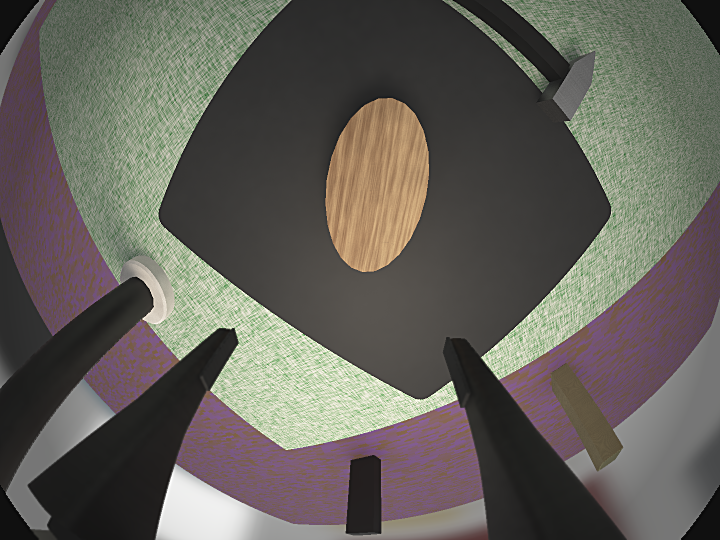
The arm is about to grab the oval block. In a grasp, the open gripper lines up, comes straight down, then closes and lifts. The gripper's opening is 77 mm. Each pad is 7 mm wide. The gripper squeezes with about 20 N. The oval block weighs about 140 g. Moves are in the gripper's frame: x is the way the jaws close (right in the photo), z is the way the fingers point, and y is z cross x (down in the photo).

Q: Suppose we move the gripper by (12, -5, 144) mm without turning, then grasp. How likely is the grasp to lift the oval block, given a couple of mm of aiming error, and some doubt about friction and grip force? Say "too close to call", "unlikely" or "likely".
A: likely
